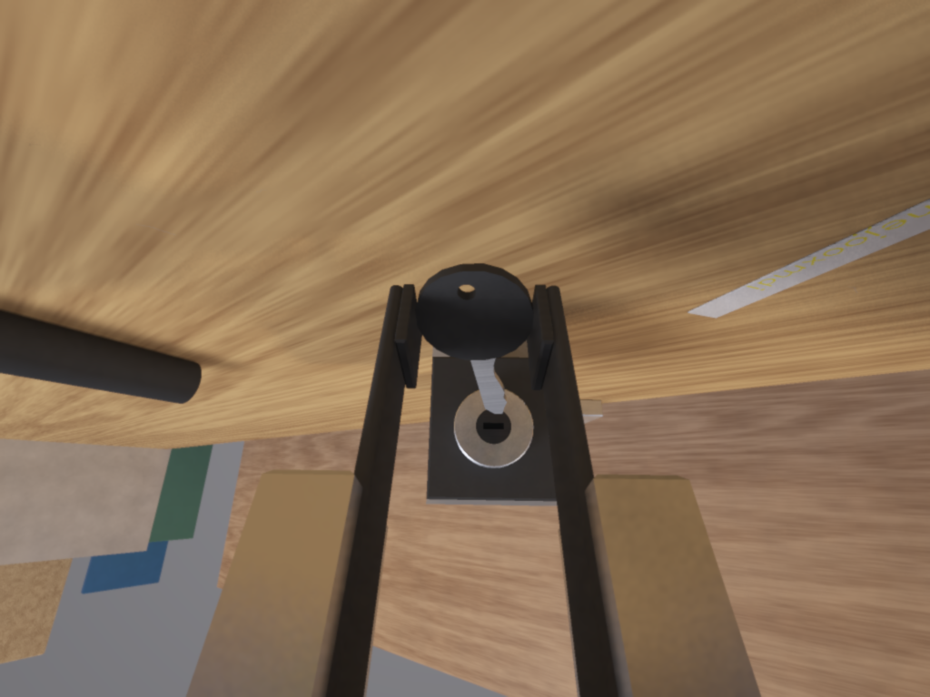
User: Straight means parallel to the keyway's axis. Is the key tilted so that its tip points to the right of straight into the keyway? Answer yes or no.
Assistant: yes
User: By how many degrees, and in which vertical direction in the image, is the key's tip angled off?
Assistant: 26° down
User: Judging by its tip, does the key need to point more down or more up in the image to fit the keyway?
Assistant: up
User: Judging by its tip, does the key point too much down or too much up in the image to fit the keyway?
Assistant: down
